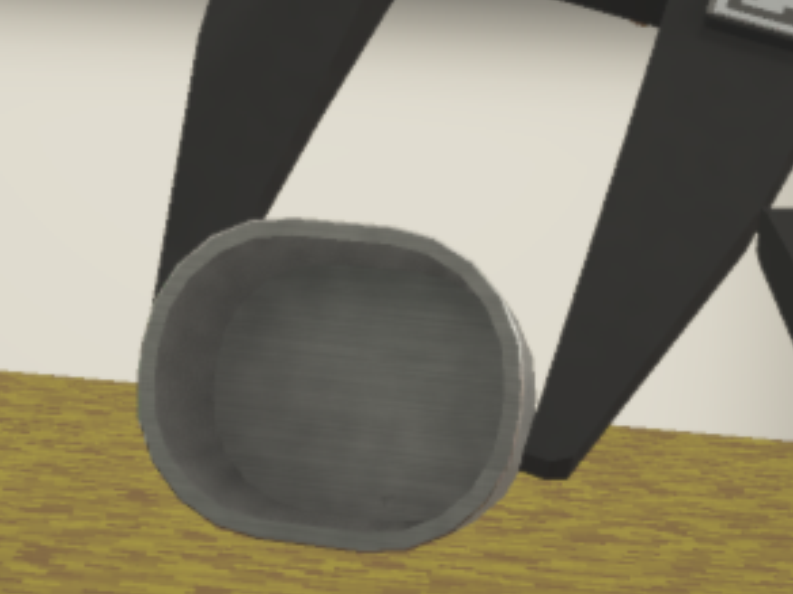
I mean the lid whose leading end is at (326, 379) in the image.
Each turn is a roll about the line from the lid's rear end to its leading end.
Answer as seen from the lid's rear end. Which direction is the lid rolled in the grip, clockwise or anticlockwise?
clockwise
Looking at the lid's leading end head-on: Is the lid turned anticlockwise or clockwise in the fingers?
anticlockwise
